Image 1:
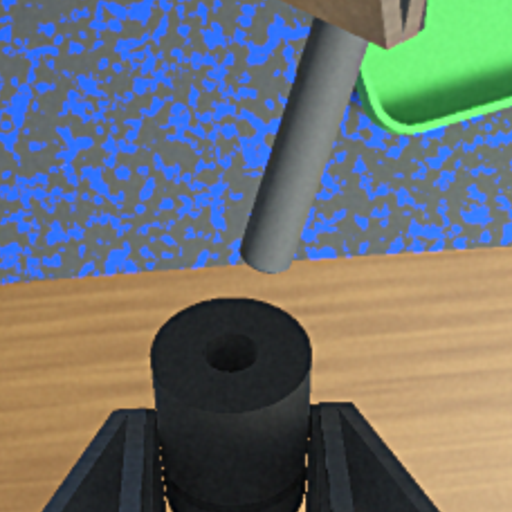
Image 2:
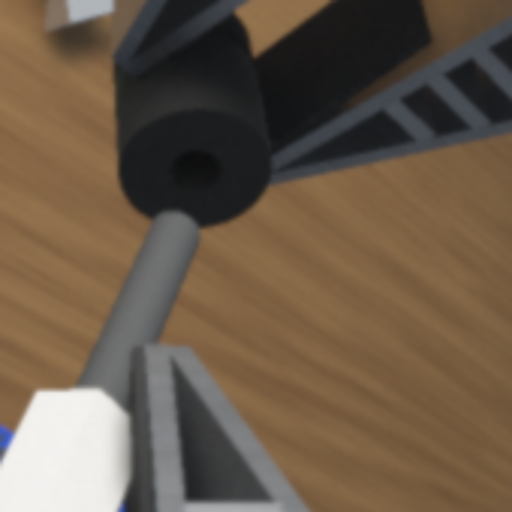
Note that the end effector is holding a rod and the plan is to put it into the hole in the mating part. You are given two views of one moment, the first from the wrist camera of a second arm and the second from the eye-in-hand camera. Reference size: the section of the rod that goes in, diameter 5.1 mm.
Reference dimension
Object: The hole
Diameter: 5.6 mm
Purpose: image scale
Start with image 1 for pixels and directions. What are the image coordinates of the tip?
[263, 261]
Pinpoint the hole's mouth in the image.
[230, 352]
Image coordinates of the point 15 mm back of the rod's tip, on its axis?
[310, 120]
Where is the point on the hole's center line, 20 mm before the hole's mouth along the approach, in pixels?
[225, 193]
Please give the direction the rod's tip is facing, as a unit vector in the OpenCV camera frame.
[-0.26, 0.77, 0.58]
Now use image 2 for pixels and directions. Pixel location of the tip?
[176, 230]
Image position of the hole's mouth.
[195, 171]
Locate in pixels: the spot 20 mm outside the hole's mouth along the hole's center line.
[209, 304]
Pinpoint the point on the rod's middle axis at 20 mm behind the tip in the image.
[120, 358]
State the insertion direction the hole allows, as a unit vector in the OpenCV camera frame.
[0.03, -0.70, 0.71]
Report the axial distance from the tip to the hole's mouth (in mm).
12
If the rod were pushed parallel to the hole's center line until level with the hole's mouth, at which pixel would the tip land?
[170, 156]
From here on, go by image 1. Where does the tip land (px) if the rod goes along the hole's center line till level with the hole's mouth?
[263, 347]
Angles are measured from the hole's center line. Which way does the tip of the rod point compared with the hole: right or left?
Left
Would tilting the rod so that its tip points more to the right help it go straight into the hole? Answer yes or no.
yes
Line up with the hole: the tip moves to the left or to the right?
Left
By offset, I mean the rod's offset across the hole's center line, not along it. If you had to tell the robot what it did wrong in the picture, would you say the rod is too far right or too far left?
I'd say it's too far right.
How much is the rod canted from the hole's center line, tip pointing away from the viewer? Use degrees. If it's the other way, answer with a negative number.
-9
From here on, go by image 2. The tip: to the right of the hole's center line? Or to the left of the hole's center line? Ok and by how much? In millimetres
2 mm left
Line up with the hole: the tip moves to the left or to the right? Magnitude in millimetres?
2 mm right
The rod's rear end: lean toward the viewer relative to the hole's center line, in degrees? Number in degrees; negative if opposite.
8
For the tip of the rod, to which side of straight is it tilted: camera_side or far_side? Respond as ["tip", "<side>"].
["tip", "far_side"]
